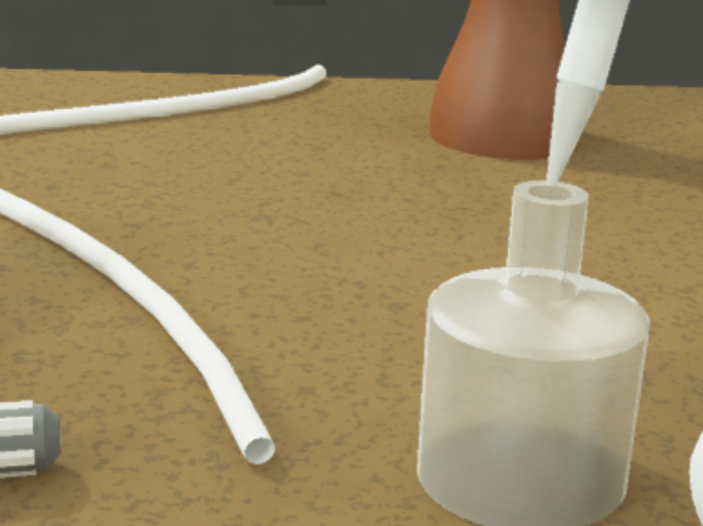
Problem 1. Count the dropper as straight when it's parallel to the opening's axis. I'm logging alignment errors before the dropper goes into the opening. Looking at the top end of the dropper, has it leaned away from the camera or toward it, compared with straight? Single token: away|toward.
away
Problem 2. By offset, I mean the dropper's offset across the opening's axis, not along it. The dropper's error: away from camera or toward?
Toward the camera.
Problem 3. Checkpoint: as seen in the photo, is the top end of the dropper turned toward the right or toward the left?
right
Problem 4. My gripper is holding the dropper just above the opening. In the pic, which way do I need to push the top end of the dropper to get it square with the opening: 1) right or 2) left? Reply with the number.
2
